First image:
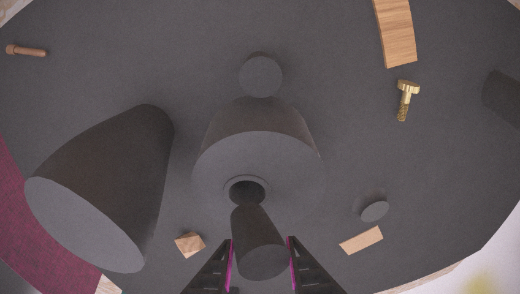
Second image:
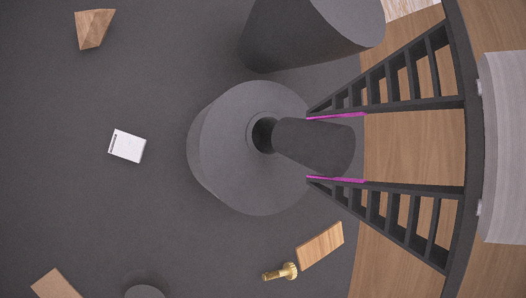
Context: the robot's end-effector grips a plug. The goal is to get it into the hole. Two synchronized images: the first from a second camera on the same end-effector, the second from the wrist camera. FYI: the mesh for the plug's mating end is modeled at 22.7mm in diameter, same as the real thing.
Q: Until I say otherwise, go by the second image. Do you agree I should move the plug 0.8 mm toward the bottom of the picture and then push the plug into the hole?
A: Not yet. That move goes the wrong way. Swing the plug's rear end 15° toward the top of the picture and 11° toward the viewer, pivoting on its tip. Shift the plug 0.8 mm toward the top of the picture. Then guide it straight in.
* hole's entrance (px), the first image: (246, 194)
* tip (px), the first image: (247, 217)
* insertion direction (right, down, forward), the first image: [-0.02, -0.53, 0.85]
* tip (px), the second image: (285, 135)
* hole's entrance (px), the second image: (269, 135)
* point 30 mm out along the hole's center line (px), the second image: (298, 132)
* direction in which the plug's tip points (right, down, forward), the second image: [-0.62, -0.24, 0.75]
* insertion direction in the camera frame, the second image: [-0.45, 0.00, 0.89]
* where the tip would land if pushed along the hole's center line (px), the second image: (268, 136)
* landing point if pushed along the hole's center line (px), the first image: (248, 194)
